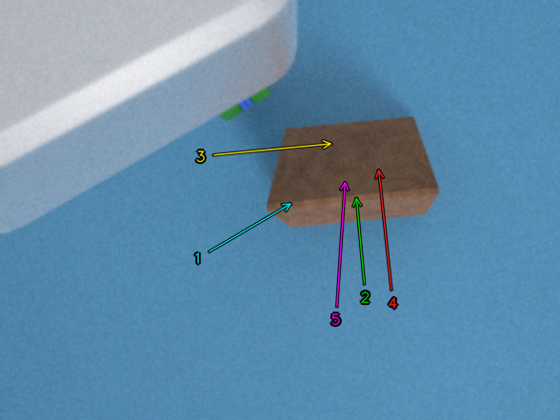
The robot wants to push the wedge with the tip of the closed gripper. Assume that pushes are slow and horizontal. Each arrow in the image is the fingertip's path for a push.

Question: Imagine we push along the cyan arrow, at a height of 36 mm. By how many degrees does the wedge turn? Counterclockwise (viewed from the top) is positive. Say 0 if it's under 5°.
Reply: 0
